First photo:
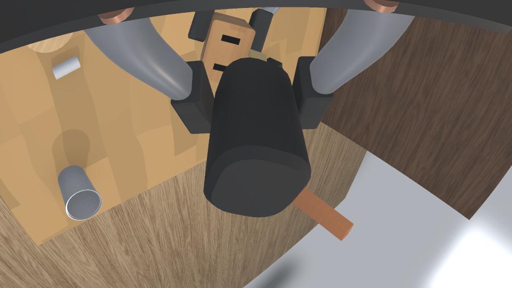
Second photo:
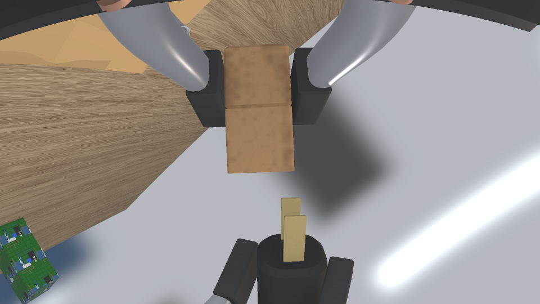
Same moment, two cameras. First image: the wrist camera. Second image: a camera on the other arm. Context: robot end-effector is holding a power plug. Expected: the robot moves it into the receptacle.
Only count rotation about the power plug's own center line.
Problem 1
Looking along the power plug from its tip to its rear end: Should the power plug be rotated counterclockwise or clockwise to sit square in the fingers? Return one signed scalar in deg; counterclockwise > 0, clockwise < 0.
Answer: -23
